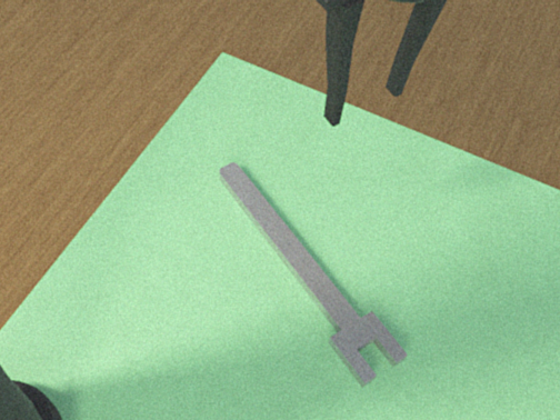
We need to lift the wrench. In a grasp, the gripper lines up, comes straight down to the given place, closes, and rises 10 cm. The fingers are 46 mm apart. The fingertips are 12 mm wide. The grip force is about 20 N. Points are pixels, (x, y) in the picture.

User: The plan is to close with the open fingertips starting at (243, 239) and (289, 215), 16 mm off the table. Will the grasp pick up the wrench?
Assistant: No
